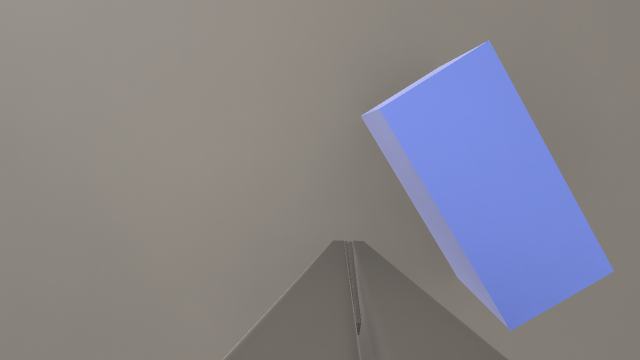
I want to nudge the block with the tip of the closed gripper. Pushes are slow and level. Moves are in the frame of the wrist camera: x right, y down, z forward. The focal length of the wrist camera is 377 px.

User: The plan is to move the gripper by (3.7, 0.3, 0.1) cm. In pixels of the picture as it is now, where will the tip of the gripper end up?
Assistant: (479, 255)

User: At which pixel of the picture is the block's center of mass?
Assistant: (470, 183)

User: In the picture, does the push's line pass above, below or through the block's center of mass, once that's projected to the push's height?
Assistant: Below it

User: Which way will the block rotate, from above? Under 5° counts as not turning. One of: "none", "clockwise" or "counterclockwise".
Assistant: counterclockwise
